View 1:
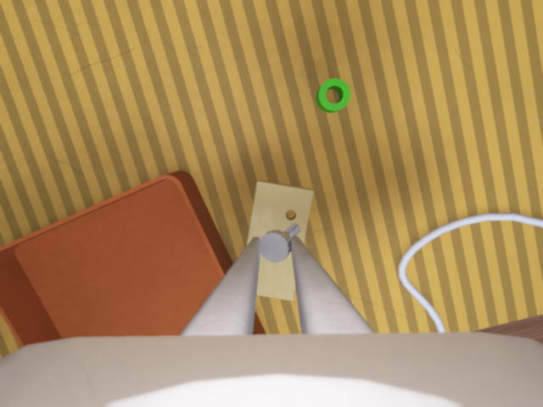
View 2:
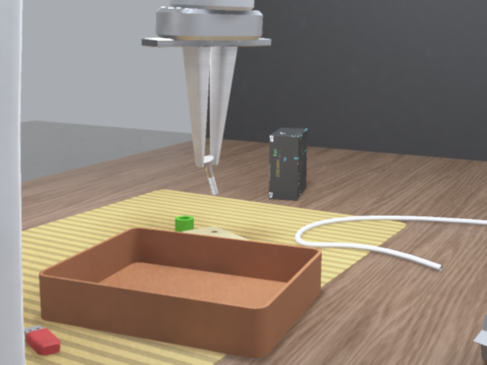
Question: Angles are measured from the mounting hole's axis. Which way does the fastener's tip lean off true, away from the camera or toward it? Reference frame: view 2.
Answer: Away

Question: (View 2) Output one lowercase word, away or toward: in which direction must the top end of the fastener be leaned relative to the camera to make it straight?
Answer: away

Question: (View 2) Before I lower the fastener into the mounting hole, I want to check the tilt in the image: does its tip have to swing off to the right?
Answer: No

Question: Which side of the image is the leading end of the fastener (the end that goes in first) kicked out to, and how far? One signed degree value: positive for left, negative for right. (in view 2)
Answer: -13°
